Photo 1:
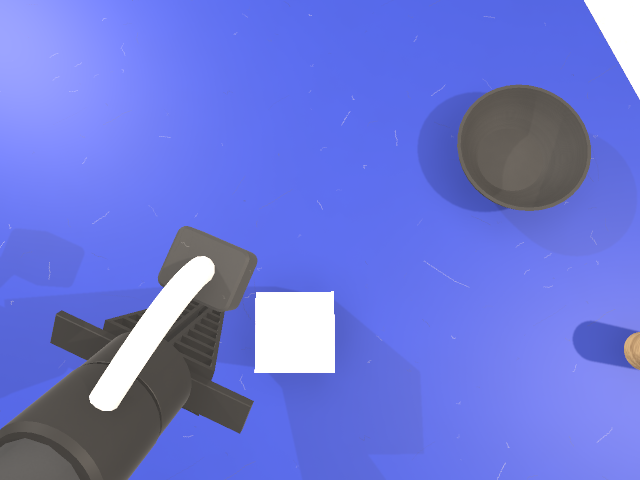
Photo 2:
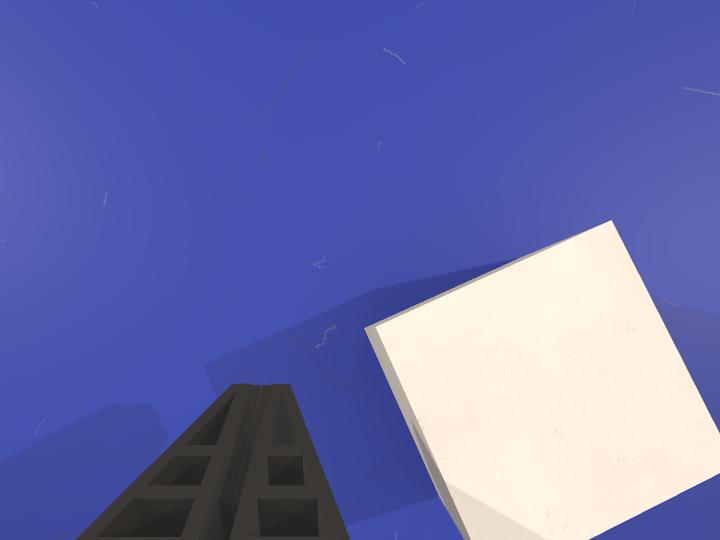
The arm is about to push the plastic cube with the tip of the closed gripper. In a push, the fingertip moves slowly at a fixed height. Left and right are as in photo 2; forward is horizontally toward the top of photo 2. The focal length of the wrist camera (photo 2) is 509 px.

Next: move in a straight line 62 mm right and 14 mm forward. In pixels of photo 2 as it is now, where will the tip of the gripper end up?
(527, 347)

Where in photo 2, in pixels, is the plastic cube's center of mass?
(510, 382)

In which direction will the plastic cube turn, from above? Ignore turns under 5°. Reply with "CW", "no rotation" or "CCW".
CW

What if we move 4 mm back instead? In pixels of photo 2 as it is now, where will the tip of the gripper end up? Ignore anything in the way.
(262, 425)

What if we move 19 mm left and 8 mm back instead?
(177, 446)

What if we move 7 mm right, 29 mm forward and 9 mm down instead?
(298, 284)

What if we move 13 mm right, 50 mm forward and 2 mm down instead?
(323, 198)

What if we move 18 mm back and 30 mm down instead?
(277, 457)

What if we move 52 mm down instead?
(287, 384)

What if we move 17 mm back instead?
(261, 483)

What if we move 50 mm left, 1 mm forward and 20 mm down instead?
(86, 393)
